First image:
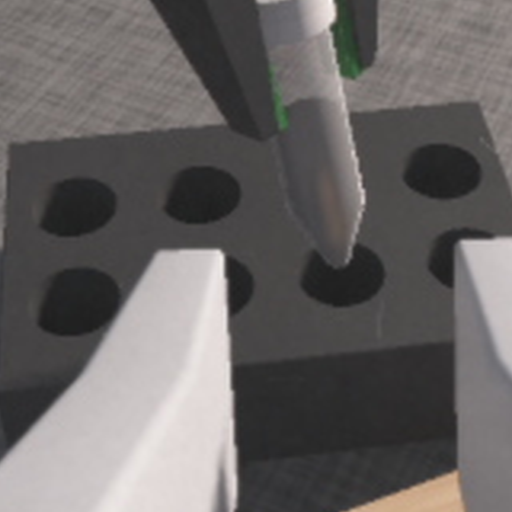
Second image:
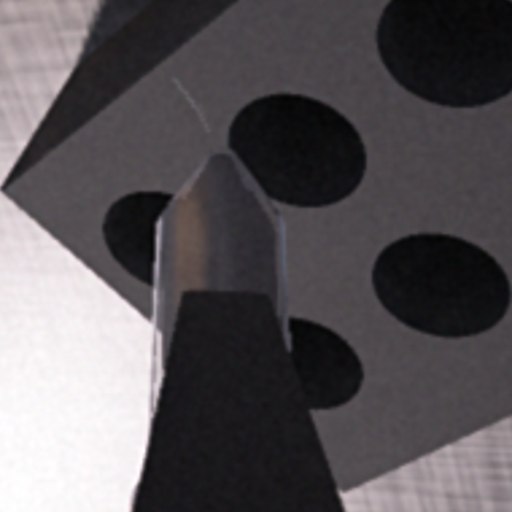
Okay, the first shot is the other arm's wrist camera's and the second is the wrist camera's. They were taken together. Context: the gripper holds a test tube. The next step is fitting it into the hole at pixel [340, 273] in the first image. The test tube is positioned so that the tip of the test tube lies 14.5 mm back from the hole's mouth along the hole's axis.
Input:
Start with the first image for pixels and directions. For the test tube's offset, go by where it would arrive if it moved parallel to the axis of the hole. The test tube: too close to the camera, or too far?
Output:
Too close
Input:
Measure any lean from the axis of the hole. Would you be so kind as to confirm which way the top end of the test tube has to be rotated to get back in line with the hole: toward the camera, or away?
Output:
Toward
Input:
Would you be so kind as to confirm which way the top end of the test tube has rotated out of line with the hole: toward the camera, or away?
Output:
Away
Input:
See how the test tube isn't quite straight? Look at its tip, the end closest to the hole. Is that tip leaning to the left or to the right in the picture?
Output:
Right
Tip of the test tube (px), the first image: x=338, y=262
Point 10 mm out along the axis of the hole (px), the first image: x=341, y=240
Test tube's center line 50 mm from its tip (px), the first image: x=289, y=38
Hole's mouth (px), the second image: x=296, y=151
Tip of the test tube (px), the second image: x=221, y=158
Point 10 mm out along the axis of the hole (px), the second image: x=277, y=198
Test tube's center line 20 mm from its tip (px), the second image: x=220, y=272
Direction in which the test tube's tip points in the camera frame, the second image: [0.07, -0.66, 0.75]
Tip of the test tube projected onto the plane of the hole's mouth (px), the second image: x=252, y=92
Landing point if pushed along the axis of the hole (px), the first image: x=337, y=311
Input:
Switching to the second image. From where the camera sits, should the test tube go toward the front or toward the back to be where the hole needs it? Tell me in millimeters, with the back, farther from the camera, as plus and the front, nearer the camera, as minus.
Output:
+6.3 mm
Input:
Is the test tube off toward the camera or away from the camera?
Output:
toward the camera
